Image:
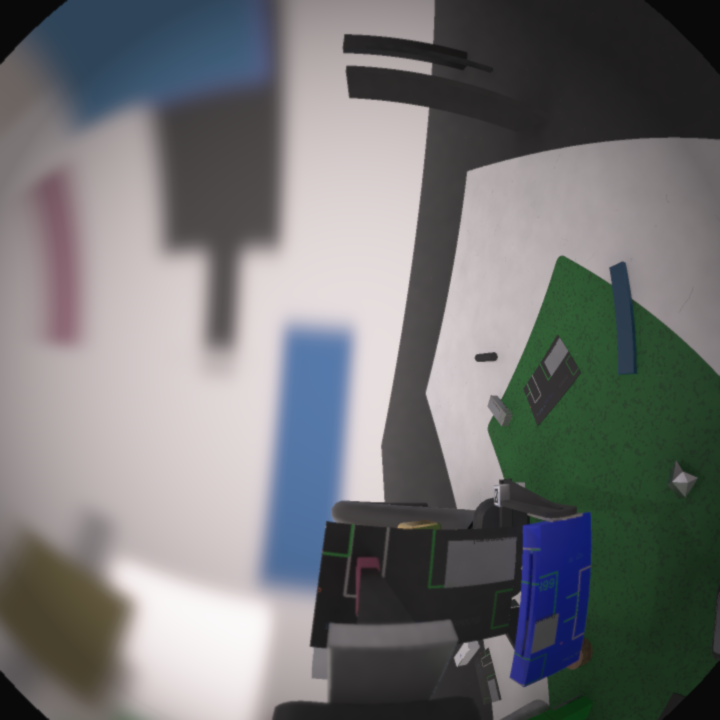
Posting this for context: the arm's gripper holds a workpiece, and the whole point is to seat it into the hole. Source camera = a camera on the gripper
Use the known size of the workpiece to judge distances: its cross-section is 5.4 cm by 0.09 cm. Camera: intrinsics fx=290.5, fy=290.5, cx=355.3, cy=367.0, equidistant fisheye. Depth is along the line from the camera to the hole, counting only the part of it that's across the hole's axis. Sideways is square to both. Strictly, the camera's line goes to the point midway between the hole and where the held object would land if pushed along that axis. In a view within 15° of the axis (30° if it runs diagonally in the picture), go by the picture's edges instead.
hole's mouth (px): (528, 608)
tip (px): (513, 581)
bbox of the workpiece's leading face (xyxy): [506, 529, 516, 631]
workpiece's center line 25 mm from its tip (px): (466, 588)
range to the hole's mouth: 15.6 cm
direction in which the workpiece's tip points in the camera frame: [0.98, 0.17, 0.07]
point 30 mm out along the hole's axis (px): (471, 623)
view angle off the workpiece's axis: 52 degrees

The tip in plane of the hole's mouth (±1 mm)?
no
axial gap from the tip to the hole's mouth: 7 mm
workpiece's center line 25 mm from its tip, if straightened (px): (465, 592)
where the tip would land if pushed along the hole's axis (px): (525, 578)

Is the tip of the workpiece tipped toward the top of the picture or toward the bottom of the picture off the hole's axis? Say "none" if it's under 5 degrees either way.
none

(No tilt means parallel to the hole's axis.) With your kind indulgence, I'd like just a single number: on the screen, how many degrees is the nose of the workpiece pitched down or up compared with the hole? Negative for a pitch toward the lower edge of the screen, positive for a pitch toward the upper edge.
-3°

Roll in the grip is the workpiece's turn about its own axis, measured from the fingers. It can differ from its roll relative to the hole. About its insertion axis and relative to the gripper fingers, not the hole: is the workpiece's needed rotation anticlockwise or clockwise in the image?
clockwise

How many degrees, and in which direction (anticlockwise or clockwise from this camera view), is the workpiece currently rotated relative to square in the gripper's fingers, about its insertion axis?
28°, anticlockwise

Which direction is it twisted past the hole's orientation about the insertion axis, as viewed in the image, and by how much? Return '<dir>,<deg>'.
counterclockwise,2

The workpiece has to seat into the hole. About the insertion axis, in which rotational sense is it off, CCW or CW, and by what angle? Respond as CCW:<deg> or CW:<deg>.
CCW:2

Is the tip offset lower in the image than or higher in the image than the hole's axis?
higher

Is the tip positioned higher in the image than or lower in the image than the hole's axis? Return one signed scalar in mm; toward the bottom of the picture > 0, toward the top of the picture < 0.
-15
